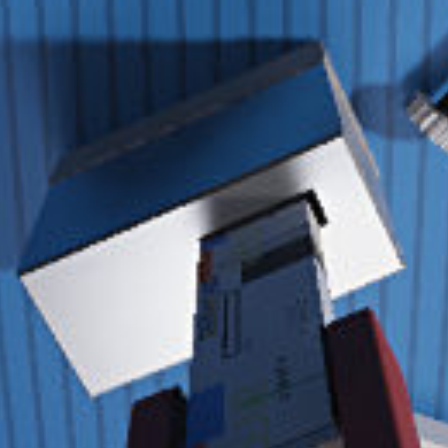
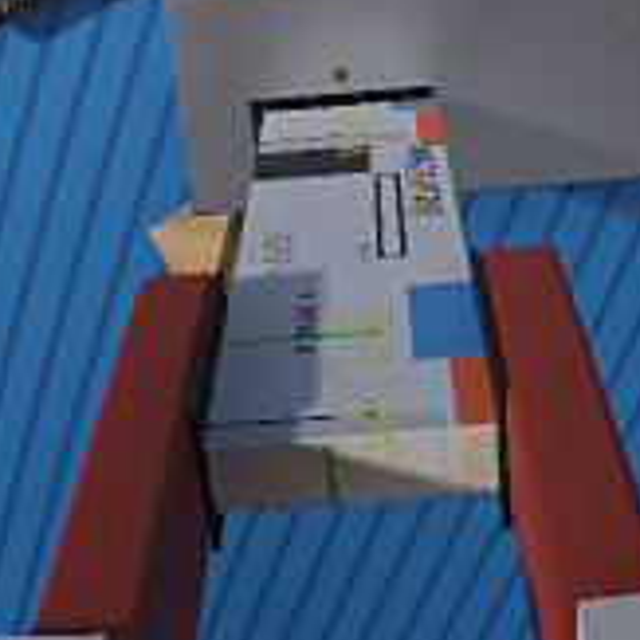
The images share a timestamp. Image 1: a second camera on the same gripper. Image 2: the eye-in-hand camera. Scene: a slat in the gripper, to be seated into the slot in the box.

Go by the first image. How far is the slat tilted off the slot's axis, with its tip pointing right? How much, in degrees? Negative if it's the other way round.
0

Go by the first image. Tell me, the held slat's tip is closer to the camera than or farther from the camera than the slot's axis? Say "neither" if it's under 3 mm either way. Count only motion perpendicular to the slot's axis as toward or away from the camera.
neither

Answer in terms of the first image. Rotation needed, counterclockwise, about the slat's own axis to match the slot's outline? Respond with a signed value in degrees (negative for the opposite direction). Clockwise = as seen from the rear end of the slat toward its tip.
0
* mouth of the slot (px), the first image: (263, 231)
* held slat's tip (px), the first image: (258, 236)
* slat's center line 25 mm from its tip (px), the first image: (261, 288)
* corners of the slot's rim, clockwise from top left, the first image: (196, 238), (313, 187), (331, 224), (214, 273)
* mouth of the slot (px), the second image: (344, 123)
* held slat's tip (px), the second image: (352, 127)
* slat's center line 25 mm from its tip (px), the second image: (352, 191)
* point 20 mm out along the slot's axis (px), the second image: (343, 172)
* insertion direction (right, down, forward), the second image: [-0.05, -0.35, 0.94]
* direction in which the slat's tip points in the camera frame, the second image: [-0.05, -0.35, 0.94]
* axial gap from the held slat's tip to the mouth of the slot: 2 mm
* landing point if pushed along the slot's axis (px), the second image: (352, 123)
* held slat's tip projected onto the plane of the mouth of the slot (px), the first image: (258, 232)
